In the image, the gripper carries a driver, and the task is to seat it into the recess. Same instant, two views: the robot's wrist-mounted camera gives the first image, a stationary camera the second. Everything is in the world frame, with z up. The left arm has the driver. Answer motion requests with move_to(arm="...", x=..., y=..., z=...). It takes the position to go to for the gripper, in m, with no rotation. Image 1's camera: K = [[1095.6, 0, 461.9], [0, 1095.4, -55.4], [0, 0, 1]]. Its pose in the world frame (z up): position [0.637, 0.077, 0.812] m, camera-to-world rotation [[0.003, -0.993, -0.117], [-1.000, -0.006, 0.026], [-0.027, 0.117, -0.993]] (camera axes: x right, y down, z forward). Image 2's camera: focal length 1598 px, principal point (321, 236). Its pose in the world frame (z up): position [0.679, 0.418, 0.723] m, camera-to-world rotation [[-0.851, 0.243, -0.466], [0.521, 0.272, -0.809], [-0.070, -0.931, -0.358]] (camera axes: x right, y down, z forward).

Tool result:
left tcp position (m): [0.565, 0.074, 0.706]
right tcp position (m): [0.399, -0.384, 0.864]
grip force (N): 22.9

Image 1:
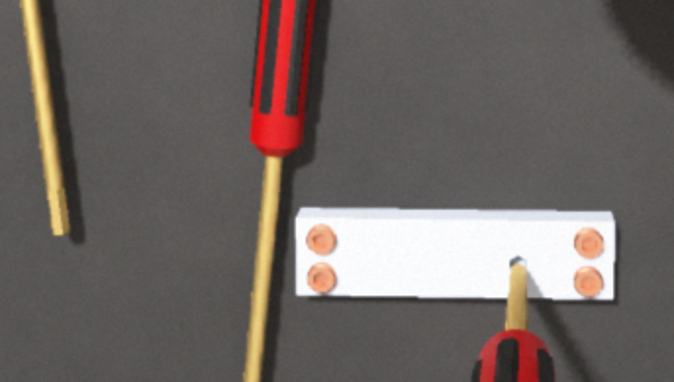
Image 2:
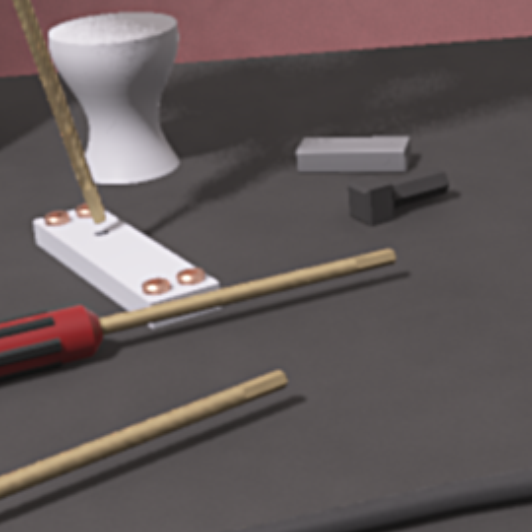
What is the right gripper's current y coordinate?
-0.384 m
